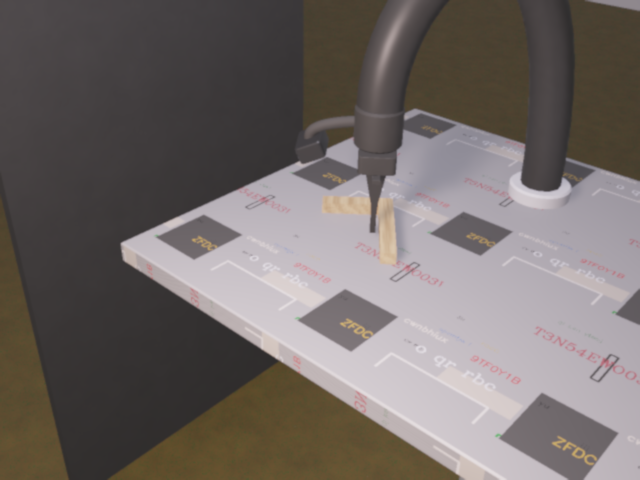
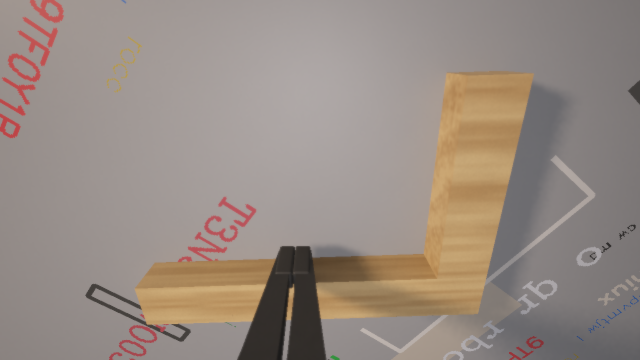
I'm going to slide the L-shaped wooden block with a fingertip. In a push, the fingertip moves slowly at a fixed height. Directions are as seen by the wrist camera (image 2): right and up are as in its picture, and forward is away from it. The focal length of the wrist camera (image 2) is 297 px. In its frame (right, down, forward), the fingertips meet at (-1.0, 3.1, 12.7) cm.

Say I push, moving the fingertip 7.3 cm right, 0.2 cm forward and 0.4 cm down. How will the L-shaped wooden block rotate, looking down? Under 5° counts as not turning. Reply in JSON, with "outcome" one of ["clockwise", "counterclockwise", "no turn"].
{"outcome": "no turn"}
